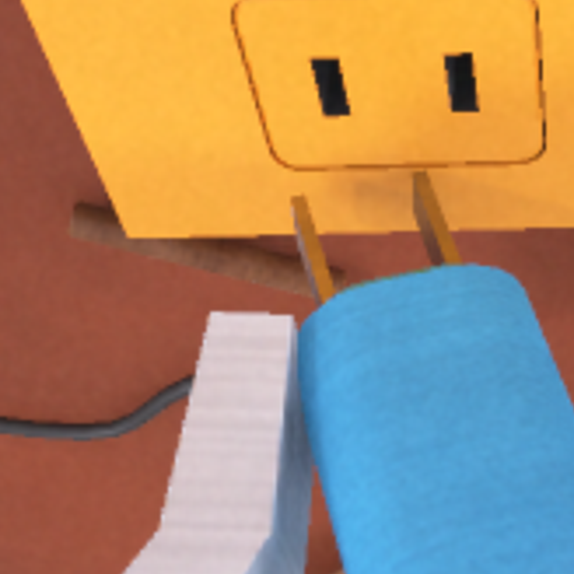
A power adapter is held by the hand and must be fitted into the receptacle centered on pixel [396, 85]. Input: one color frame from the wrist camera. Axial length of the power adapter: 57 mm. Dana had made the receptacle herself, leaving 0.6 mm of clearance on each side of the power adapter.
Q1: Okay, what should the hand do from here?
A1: Swing the power adapter's back end 18.2° left and 4.2° farther from the camera, pivoting on its tip. Roll it 5.6° counterclockwise, as seen from its back end. Move the power adapter 2.4 mm right and 14.7 mm closer to the camera. Then guide it straight in.
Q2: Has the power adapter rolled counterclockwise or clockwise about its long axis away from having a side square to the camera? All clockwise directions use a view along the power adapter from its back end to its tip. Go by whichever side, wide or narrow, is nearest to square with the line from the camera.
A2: clockwise
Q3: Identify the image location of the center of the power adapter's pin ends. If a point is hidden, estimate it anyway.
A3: x=359, y=202
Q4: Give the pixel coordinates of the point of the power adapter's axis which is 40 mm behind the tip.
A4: x=468, y=521
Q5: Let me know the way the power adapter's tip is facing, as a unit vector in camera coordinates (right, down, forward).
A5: [-0.30, -0.77, 0.56]
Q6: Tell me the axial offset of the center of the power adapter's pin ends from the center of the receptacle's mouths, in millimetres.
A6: 2.4 mm
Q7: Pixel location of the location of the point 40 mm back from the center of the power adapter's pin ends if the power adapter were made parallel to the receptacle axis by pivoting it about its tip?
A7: x=321, y=544
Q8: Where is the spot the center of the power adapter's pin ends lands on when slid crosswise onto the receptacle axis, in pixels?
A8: x=394, y=103
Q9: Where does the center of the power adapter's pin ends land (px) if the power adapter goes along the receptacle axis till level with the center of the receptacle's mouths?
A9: x=361, y=185
